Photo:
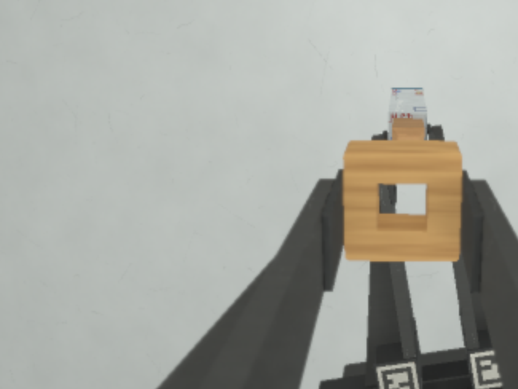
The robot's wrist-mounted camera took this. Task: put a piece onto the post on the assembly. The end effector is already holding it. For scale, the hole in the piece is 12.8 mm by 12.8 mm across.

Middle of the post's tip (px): (408,144)
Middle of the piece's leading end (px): (402,192)
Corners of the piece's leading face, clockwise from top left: (347,139), (458,140), (455,242), (349,241)
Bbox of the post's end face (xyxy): [397, 134, 419, 155]
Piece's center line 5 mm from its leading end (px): (402,200)
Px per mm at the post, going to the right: 2.7
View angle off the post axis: 18 degrees
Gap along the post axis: 46.1 mm
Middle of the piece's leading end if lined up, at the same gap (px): (409,197)
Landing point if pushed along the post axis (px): (402,140)
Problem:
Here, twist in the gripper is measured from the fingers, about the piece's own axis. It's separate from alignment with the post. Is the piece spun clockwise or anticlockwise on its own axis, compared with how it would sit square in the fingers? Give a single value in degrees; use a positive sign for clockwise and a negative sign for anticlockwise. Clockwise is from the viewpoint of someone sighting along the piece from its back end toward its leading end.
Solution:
0
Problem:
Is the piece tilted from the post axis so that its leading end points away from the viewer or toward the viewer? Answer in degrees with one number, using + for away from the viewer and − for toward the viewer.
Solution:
0
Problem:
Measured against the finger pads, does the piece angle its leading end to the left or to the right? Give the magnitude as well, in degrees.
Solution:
0 degrees
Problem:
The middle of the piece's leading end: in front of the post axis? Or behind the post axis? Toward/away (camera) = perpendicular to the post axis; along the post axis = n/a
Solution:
In front
